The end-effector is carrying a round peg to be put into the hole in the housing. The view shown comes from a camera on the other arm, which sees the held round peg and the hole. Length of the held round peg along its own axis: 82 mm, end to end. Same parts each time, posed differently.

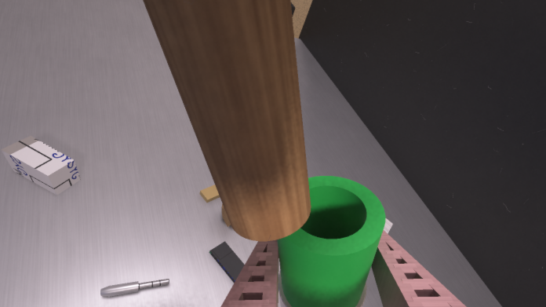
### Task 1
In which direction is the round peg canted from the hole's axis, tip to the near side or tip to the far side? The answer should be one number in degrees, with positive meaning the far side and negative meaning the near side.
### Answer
-3
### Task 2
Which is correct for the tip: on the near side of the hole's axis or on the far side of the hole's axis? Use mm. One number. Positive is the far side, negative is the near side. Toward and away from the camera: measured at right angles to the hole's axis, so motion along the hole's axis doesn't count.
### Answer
-7
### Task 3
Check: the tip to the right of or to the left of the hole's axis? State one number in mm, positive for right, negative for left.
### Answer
-15
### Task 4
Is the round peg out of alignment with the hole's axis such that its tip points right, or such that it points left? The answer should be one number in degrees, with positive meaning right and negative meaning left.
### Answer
5

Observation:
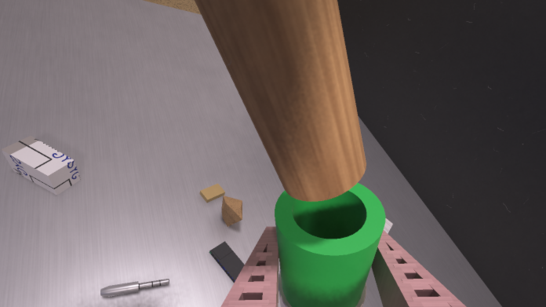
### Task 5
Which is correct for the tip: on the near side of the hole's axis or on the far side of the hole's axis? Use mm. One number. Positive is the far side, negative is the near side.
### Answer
-2
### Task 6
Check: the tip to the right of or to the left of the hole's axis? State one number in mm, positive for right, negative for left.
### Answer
-2
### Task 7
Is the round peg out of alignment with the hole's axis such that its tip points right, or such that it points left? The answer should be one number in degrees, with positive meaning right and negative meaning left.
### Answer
17

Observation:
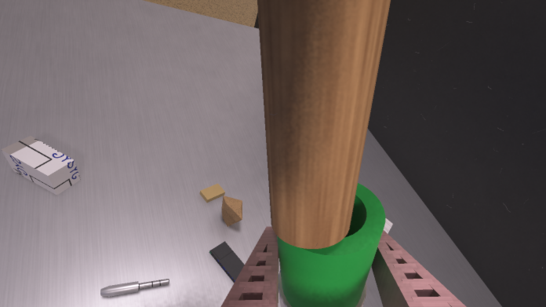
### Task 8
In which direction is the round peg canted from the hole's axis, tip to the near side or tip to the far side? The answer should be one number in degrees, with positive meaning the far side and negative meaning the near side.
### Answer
-7
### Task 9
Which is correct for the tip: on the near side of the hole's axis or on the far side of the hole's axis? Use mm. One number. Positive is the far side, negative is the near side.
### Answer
-7
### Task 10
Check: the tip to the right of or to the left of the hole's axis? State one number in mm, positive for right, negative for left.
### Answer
-5
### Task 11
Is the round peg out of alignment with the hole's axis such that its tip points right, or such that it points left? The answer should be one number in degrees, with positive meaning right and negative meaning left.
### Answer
-1

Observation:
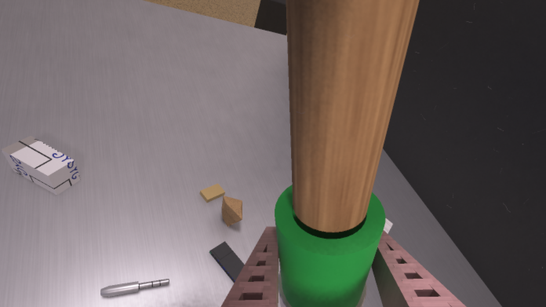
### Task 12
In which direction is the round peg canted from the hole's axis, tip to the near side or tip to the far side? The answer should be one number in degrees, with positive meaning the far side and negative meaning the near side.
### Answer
0
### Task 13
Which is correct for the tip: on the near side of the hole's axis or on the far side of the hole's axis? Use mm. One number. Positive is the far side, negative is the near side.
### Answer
0
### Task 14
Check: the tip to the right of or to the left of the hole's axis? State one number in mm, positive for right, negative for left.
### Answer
0
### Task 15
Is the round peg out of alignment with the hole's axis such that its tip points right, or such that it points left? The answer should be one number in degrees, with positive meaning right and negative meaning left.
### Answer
0

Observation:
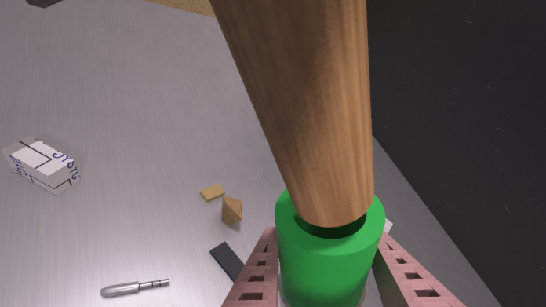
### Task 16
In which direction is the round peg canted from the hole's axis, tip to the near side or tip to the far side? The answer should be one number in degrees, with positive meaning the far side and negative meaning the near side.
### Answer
8
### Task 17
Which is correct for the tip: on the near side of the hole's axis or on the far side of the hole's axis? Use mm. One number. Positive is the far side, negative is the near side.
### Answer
-2
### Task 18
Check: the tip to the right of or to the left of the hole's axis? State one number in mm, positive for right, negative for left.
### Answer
1
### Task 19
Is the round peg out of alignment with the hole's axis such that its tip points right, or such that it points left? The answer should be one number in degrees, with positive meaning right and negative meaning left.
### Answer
12

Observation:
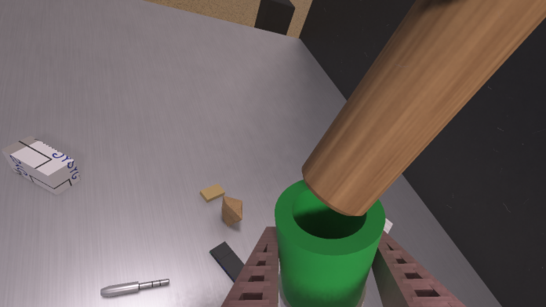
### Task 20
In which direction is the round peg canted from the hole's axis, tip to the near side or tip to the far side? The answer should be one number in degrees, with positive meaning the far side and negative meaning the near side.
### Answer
-18
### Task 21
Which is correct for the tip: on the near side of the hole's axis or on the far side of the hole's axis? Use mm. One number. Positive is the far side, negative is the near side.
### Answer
0
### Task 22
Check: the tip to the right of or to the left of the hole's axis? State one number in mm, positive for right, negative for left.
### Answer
0
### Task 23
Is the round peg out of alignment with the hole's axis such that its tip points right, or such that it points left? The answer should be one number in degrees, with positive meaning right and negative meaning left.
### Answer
-30

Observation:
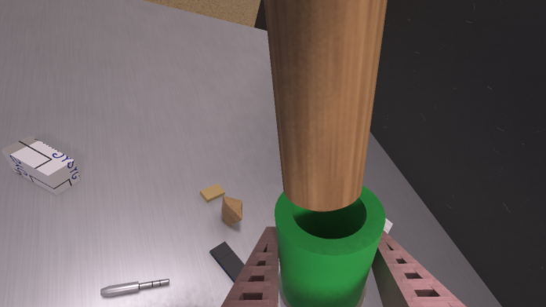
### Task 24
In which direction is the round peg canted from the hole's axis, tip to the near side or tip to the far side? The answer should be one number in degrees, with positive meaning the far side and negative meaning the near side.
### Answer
-4
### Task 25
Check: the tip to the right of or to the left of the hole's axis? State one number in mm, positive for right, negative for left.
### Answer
-2
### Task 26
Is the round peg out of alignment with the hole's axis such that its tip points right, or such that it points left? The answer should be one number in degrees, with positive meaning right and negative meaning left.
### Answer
3

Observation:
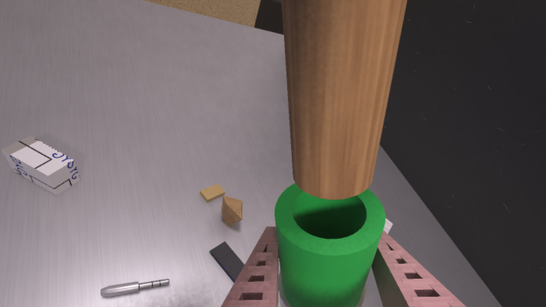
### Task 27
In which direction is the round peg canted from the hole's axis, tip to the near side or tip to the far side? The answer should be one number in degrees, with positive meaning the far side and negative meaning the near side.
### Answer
-1
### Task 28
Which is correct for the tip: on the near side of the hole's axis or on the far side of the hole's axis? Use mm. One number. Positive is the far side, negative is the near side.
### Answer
2
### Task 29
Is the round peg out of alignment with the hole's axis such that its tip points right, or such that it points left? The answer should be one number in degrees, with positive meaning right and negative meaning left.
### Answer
2
